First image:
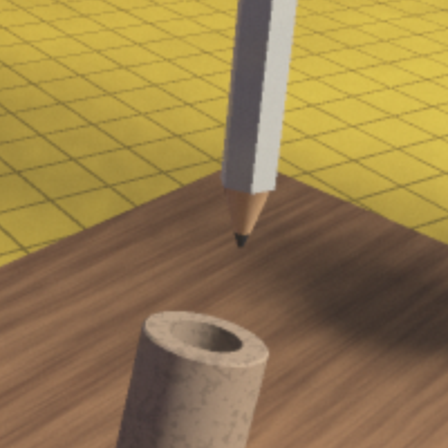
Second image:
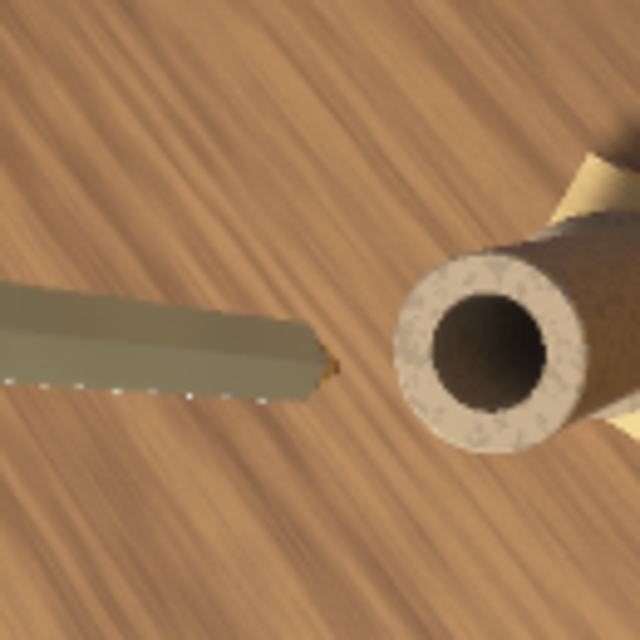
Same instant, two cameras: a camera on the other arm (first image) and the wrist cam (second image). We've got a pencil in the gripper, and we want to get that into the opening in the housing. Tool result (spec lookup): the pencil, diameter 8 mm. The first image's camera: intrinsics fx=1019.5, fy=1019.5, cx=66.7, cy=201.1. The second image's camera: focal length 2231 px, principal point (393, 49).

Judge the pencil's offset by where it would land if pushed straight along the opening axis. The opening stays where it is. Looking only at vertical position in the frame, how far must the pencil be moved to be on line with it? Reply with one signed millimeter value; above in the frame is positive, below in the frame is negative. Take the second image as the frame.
-3.0 mm
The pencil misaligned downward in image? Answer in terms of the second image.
No
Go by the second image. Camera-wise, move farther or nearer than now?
Nearer
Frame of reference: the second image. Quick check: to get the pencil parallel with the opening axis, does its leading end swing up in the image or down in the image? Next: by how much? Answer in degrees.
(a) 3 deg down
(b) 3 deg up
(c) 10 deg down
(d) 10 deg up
d
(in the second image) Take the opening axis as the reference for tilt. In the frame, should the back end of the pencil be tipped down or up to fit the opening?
down
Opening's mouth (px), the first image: (205, 336)
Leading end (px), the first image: (240, 246)
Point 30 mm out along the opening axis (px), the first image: (249, 152)
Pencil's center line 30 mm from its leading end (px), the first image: (262, 40)
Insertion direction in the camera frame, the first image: [-0.18, 0.95, 0.26]
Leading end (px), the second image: (336, 367)
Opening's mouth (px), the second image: (488, 352)
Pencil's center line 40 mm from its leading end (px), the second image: (105, 343)
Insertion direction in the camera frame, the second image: [0.33, 0.03, 0.94]
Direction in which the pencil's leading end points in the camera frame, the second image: [0.42, 0.17, 0.89]
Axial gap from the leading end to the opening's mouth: 17.9 mm
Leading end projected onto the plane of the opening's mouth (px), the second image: (399, 348)
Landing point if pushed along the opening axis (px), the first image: (213, 360)
